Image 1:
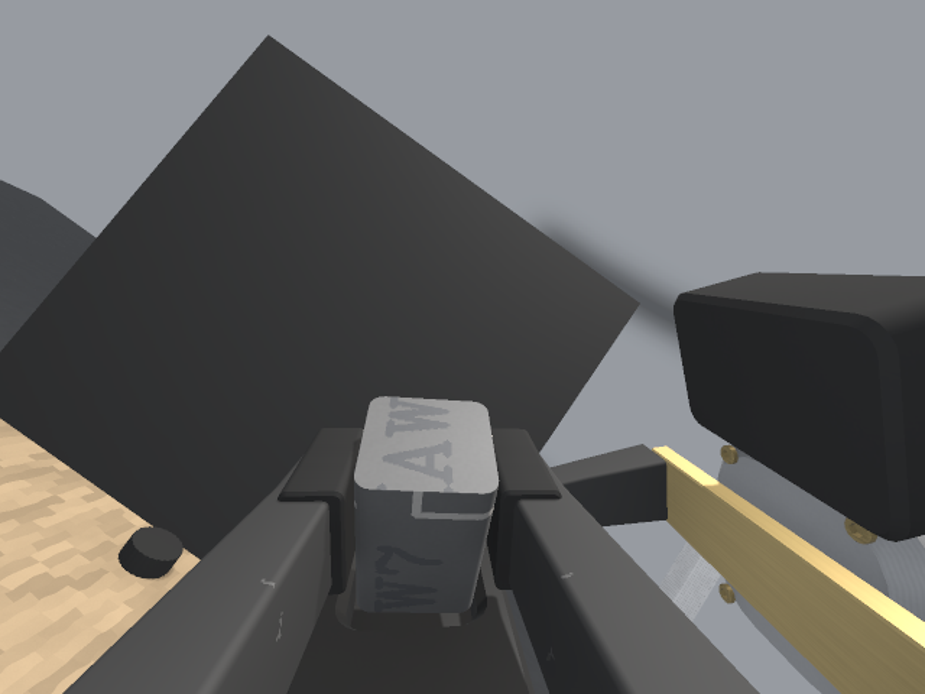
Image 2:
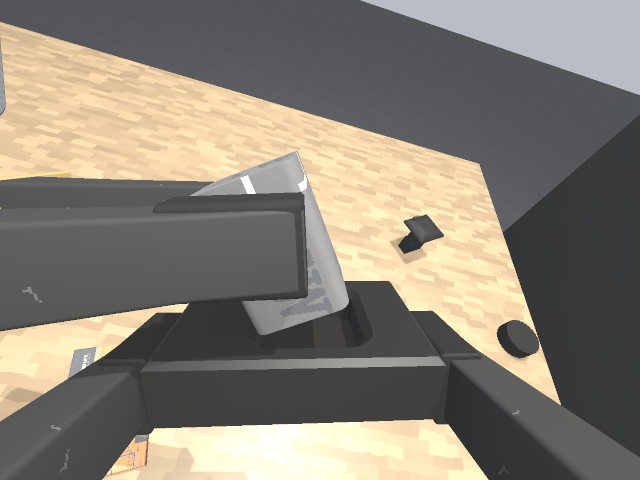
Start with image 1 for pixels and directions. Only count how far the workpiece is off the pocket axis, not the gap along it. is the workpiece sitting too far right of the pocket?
yes
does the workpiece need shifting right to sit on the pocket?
no
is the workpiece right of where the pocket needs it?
yes
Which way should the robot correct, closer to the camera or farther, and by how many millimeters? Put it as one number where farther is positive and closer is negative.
+2 mm
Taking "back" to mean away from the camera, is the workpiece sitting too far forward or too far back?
too far forward
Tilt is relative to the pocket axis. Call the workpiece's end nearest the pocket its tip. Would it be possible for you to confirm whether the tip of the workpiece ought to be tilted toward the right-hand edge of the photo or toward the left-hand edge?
It ought to be tilted toward the right-hand edge.
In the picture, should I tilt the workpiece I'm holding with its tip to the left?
No
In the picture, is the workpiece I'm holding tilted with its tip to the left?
Yes
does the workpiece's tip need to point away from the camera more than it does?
no
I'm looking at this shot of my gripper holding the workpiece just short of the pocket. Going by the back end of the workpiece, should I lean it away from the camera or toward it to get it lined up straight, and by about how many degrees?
Away from the camera, 22°
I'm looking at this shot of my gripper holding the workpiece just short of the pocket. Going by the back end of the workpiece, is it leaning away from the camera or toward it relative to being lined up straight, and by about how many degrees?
Toward the camera, 22°
